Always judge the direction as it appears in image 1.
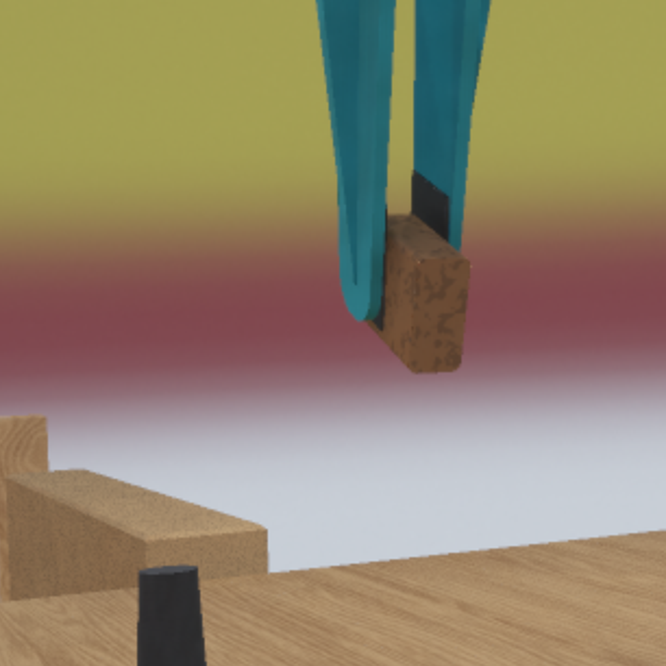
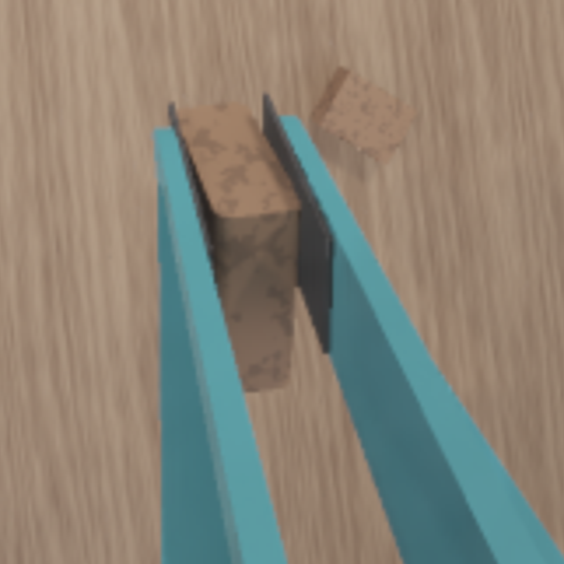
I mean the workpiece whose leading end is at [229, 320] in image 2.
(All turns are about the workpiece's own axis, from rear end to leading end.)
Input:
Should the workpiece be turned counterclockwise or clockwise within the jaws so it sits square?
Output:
counterclockwise
